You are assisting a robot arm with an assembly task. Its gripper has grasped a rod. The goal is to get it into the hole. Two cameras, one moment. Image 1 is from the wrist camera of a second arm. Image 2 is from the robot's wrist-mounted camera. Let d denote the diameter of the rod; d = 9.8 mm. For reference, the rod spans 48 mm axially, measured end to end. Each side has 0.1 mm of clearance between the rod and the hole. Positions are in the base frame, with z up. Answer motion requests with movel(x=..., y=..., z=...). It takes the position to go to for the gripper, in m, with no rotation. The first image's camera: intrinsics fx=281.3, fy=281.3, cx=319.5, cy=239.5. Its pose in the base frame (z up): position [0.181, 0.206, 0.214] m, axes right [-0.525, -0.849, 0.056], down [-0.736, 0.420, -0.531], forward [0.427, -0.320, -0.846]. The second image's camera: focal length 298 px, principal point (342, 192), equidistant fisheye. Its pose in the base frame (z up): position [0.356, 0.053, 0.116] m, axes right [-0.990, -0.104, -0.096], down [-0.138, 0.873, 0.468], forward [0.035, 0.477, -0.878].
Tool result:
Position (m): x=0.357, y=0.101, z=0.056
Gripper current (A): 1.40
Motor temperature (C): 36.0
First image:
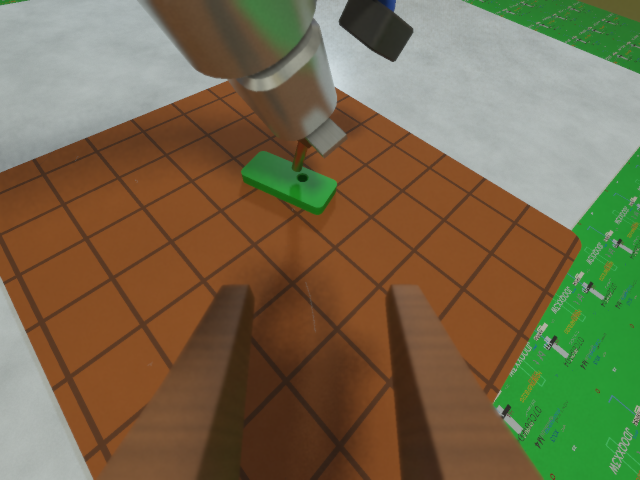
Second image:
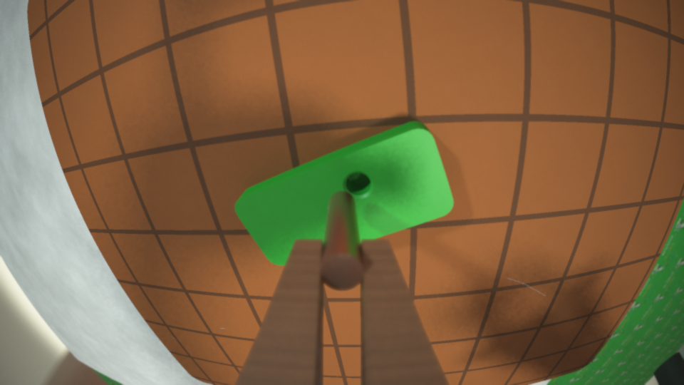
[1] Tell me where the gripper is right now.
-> x=0.357, y=0.101, z=0.056
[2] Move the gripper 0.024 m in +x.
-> movel(x=0.381, y=0.101, z=0.056)
